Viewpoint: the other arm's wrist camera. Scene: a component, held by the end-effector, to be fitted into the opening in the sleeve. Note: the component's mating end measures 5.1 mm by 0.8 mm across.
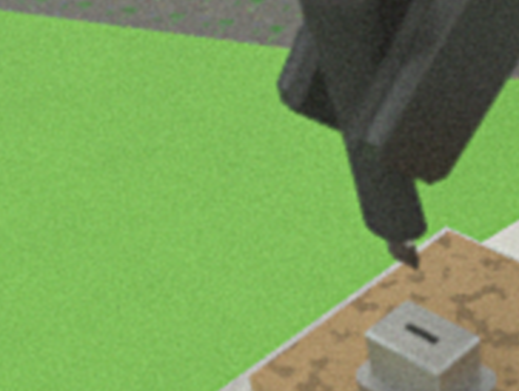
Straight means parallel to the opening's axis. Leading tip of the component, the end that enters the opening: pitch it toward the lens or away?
Toward the lens

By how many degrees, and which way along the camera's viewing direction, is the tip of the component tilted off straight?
7° away from the camera

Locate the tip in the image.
[405, 262]

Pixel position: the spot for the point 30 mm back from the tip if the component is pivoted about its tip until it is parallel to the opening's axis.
[382, 31]

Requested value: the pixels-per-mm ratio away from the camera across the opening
5.2

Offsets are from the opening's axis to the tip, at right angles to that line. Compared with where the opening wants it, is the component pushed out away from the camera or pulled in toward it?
Pushed out

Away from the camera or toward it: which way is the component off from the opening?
away

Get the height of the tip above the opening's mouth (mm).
10.1 mm

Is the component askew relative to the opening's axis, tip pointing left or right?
right

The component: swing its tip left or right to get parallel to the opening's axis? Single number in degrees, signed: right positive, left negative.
-6

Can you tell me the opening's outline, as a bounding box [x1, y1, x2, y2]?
[402, 322, 441, 345]

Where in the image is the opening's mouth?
[421, 333]

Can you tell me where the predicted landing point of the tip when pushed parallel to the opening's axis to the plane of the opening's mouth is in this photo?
[411, 324]
